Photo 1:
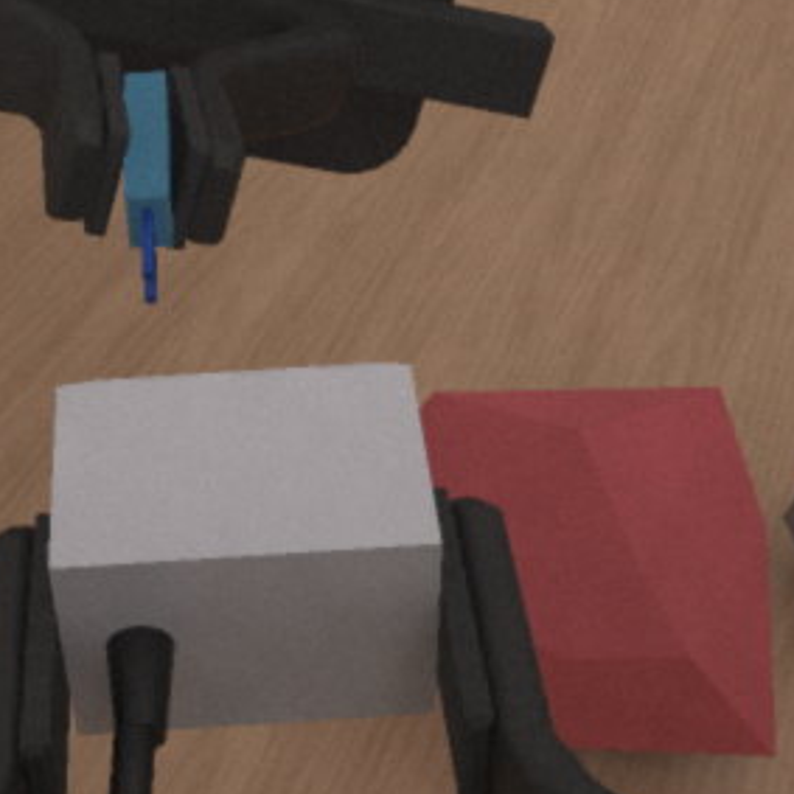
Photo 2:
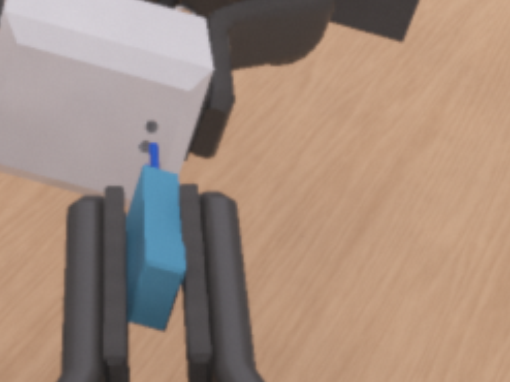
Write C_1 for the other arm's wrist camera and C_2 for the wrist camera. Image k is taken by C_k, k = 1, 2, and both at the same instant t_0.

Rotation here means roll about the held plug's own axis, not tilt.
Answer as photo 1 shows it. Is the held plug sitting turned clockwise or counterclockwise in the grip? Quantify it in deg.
18.6° counterclockwise
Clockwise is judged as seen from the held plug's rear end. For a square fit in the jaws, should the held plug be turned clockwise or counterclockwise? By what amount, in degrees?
18.6° counterclockwise
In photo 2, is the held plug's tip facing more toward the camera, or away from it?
away
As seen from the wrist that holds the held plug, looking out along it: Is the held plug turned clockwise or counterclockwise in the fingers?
clockwise
